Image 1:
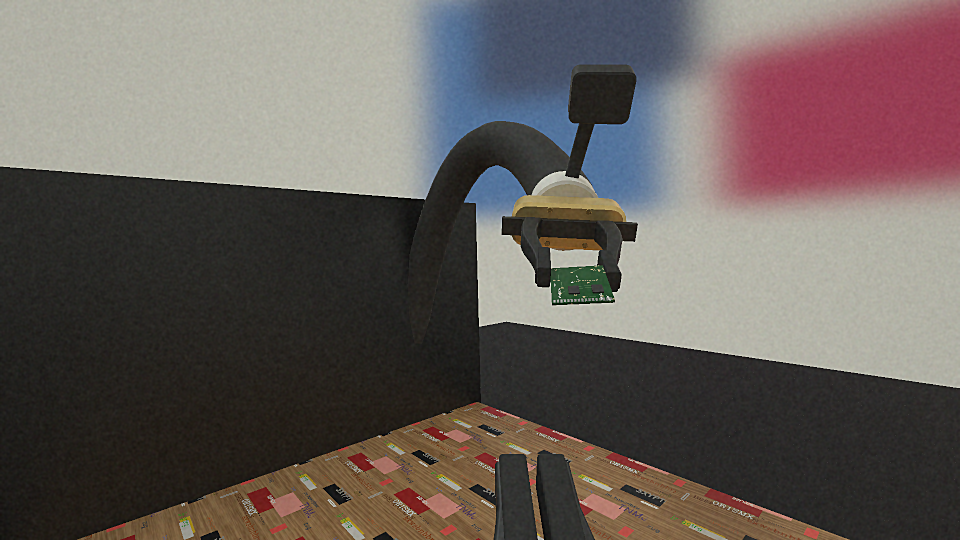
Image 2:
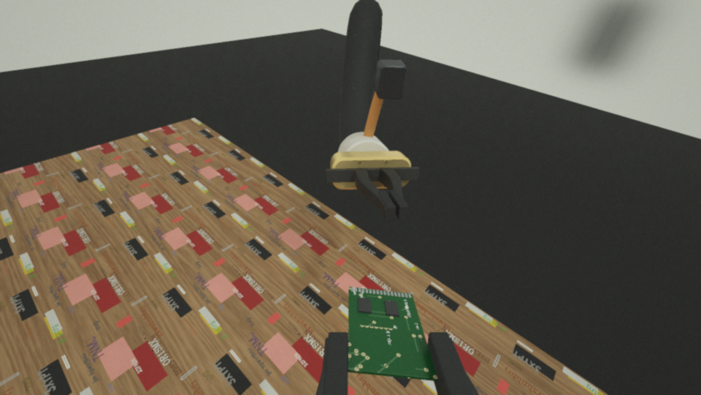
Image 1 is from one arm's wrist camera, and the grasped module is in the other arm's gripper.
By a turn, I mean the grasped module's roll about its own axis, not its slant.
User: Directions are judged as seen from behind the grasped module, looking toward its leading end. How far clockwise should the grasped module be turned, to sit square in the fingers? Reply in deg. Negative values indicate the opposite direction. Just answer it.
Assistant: -8

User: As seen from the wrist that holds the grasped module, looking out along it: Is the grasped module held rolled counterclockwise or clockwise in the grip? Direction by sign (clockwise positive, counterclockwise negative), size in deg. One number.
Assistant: 8

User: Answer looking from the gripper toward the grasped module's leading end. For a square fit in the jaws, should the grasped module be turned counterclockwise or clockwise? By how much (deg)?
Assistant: counterclockwise, 8°
